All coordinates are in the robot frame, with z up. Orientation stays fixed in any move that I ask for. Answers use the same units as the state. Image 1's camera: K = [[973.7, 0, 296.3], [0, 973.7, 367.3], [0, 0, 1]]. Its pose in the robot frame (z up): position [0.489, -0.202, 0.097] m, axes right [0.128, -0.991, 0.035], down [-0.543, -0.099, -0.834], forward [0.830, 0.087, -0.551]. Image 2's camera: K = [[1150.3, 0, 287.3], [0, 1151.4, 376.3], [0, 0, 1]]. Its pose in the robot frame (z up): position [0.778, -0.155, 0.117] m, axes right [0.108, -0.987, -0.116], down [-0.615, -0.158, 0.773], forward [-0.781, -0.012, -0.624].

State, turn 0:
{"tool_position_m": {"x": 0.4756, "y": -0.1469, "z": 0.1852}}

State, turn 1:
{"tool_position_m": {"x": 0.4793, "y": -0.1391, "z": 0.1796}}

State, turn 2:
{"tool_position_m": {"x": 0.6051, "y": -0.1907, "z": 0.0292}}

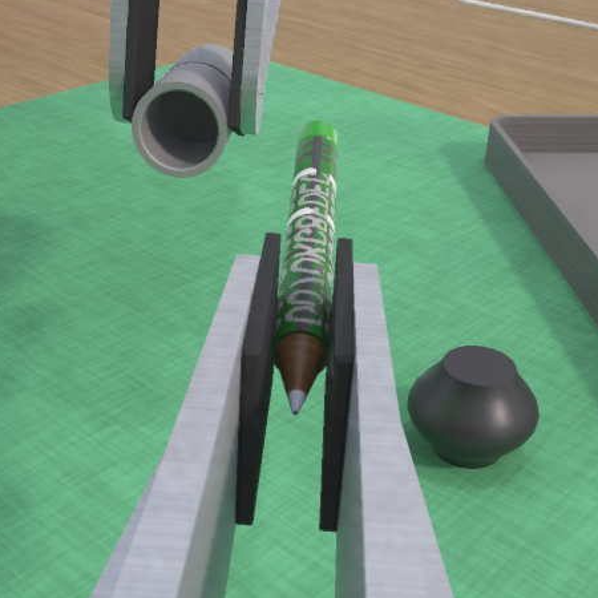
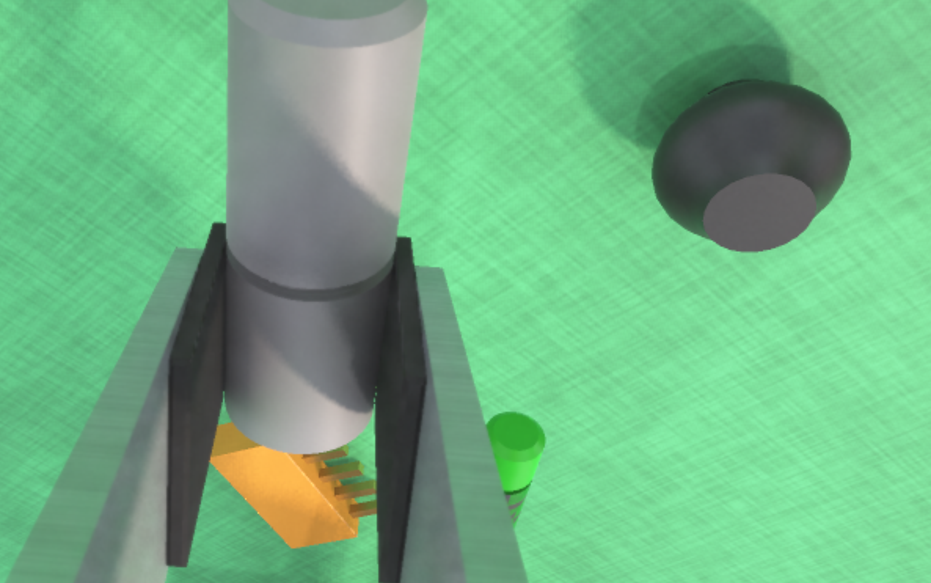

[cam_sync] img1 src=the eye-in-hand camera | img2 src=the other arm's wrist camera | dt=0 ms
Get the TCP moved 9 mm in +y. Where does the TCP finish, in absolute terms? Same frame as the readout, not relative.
{"x": 0.6051, "y": -0.1817, "z": 0.0292}
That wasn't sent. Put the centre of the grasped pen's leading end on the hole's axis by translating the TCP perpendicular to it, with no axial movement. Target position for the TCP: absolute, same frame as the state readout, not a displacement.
{"x": 0.6029, "y": -0.1640, "z": 0.0289}
